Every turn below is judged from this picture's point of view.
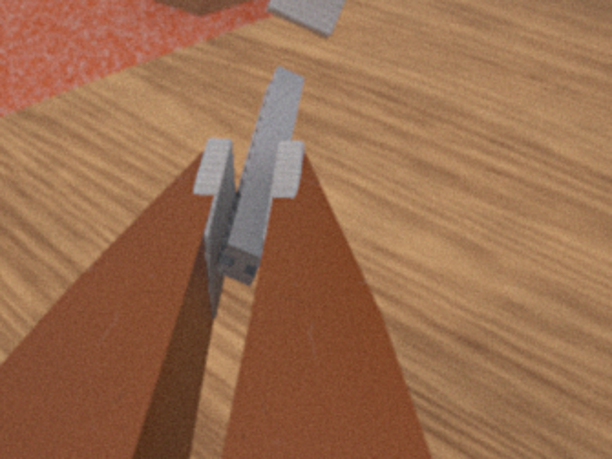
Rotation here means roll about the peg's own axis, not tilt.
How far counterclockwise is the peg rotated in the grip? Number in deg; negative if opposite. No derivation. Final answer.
-24.7
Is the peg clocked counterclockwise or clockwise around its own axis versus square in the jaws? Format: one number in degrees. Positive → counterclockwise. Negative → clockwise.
-24.7
